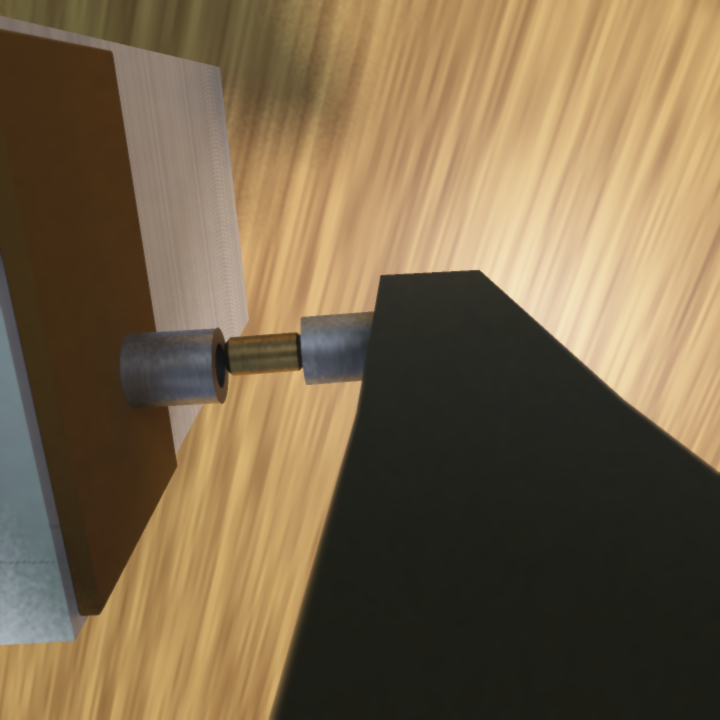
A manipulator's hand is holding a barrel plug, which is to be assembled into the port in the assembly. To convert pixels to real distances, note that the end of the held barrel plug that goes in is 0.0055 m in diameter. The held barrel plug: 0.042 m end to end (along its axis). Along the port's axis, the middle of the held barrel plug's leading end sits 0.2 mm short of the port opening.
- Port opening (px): [220, 365]
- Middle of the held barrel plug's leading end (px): [226, 356]
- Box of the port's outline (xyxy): [215, 343, 224, 388]
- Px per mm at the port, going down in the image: 7.3
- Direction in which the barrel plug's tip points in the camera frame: [-1.00, 0.08, -0.01]
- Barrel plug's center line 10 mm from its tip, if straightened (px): [296, 352]
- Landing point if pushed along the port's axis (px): [224, 357]
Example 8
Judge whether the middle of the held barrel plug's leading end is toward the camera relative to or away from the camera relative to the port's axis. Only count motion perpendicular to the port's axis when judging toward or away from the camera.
Away
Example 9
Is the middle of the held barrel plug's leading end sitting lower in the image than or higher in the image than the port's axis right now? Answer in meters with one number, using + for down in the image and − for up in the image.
-0.0011
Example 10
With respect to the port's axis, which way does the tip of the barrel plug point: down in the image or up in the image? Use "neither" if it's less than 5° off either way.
neither
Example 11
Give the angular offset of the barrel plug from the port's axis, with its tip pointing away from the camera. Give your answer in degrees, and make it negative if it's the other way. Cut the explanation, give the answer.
-2
